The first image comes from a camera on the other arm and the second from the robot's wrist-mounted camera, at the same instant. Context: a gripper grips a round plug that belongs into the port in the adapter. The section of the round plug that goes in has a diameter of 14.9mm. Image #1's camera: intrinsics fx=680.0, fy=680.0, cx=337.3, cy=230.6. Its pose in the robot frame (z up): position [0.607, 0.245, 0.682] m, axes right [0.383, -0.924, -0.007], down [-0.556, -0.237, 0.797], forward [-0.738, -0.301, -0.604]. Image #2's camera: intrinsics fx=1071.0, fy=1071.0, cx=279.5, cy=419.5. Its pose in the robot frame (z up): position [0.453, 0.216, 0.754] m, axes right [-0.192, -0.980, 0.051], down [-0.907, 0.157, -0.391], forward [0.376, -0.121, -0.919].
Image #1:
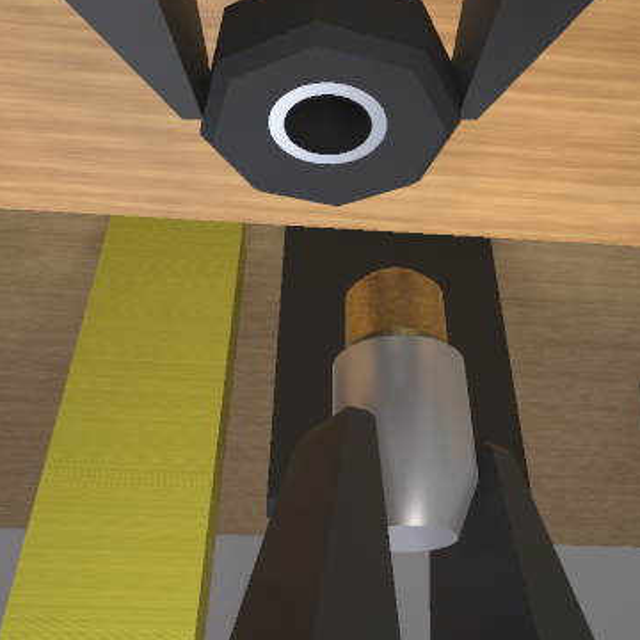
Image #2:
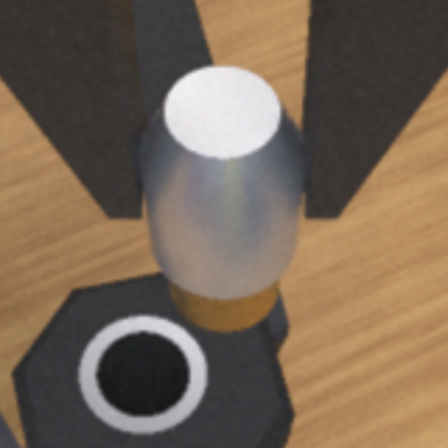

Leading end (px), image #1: [393, 287]
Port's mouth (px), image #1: [327, 126]
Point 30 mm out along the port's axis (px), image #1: [325, 276]
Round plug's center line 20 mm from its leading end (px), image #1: [400, 407]
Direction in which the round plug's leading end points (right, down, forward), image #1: [0.00, -0.78, 0.62]
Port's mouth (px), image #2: [143, 373]
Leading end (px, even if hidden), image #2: [224, 292]
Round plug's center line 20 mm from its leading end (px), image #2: [223, 206]
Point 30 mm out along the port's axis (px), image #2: [135, 288]
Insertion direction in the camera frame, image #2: [-0.08, 0.35, 0.93]
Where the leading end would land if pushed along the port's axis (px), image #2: [218, 371]
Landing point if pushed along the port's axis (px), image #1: [386, 149]

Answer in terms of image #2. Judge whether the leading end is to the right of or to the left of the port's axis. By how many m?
0.012 m right

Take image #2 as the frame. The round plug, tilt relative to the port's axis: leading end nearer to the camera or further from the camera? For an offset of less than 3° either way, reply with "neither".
Nearer

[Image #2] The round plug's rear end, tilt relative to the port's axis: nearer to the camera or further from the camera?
Further

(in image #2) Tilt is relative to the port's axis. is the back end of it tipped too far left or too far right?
left

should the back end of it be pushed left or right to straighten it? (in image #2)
right
